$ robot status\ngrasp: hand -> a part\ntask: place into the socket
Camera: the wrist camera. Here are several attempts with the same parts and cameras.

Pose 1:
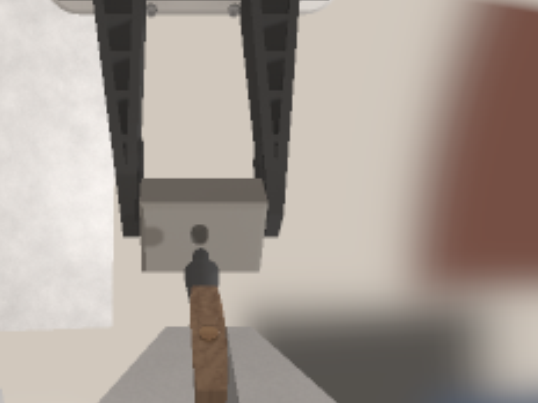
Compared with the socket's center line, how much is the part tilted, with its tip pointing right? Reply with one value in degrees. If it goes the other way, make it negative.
0

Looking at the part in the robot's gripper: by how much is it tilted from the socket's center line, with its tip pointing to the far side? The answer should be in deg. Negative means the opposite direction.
0
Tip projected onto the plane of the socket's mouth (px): (198, 235)

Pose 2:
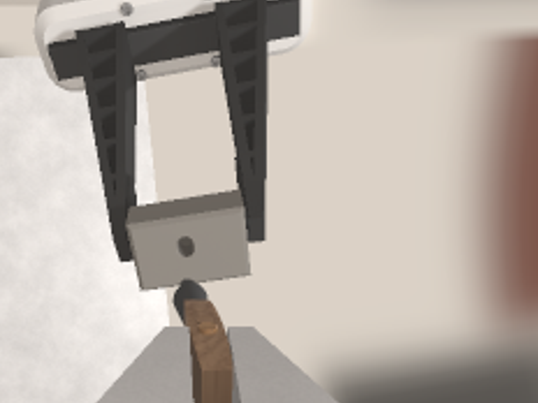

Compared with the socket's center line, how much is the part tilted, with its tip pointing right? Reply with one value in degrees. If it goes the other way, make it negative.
-6

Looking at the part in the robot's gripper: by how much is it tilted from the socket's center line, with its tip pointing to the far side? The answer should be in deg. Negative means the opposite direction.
6
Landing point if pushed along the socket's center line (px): (186, 257)

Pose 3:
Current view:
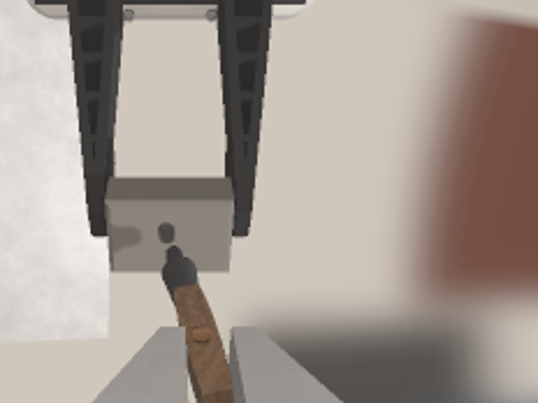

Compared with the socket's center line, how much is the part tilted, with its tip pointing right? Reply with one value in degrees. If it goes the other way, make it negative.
-9

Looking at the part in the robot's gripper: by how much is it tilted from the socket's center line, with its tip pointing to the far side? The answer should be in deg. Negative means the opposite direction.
-3
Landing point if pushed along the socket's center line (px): (173, 234)
